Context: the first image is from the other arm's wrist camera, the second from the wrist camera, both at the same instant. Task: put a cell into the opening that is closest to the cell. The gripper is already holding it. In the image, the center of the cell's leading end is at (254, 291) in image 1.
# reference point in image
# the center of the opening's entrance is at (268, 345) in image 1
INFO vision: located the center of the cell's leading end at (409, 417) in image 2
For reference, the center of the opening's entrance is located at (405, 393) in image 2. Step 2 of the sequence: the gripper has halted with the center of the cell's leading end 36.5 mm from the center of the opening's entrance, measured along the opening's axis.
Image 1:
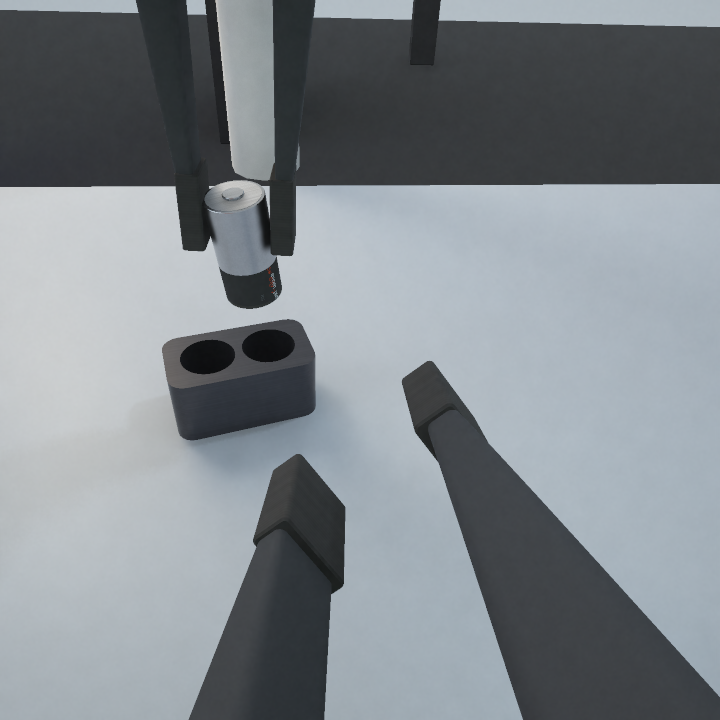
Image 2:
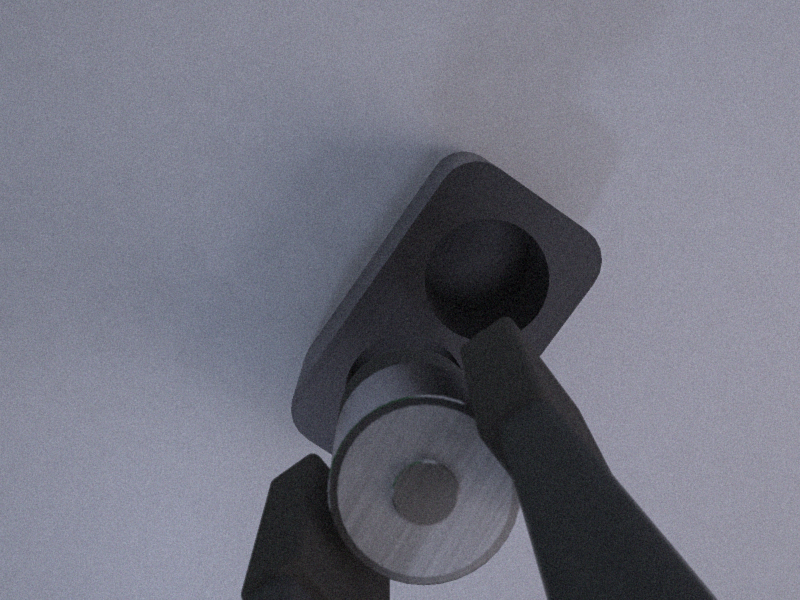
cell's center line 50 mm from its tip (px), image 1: (233, 195)
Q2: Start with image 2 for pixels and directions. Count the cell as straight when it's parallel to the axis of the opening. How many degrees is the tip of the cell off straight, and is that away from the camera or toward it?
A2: 7.2°, away from the camera
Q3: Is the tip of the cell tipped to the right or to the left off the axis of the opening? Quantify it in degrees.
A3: left, 1.5 deg
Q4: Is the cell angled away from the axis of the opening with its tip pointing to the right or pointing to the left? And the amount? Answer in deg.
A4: left, 1.5 deg
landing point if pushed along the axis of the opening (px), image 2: (405, 364)
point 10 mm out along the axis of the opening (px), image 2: (406, 407)
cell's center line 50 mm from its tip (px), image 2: (425, 491)
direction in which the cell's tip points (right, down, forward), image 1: [0.05, 0.70, 0.71]
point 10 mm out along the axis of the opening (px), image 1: (267, 329)
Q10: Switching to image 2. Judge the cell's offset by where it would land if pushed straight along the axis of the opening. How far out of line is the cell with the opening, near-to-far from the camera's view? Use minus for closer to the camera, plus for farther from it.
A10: -7 mm
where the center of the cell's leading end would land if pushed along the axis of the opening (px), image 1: (259, 351)
